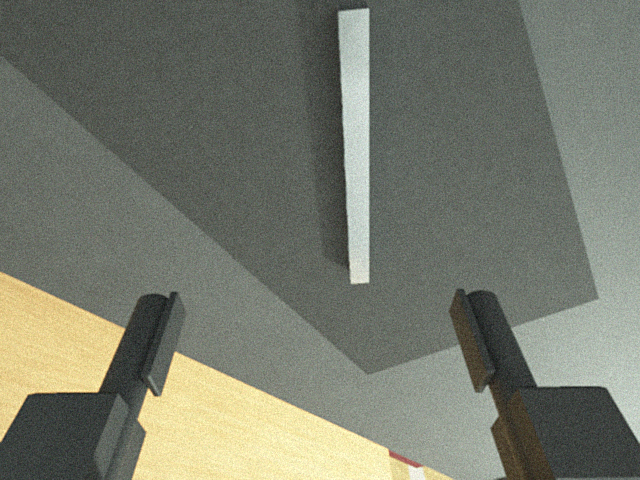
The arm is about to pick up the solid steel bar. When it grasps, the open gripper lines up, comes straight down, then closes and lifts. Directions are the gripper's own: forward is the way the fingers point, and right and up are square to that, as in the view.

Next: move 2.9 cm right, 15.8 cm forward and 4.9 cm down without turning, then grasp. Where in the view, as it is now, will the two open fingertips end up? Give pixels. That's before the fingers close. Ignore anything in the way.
(293, 173) and (418, 172)

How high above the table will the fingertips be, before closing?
0.9 cm

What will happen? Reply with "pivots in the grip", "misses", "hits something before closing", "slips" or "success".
success

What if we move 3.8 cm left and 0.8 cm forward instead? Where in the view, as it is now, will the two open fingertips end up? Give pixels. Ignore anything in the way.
(81, 286) and (340, 283)
